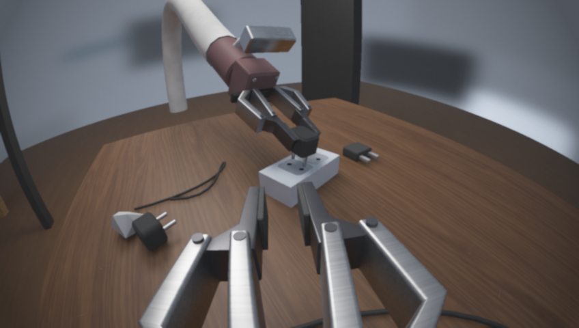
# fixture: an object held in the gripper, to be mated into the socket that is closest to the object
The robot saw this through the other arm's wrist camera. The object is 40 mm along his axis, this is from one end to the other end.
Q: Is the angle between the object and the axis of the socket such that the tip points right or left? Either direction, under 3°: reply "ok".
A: Left

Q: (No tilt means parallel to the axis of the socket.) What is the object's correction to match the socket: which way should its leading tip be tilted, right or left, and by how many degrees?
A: Right, 8 degrees
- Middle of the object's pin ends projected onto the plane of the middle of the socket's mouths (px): x=298, y=165
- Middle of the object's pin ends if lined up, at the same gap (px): x=295, y=163
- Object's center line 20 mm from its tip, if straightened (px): x=298, y=146

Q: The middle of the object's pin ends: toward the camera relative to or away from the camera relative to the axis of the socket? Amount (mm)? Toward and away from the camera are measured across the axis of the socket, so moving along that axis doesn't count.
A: Hard to tell from this view: probably between 1.0 mm toward and 10.0 mm away. A closer look or another angle would help.
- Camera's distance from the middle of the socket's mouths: 26.8 cm
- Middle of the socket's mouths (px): x=295, y=166
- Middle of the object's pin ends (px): x=298, y=162
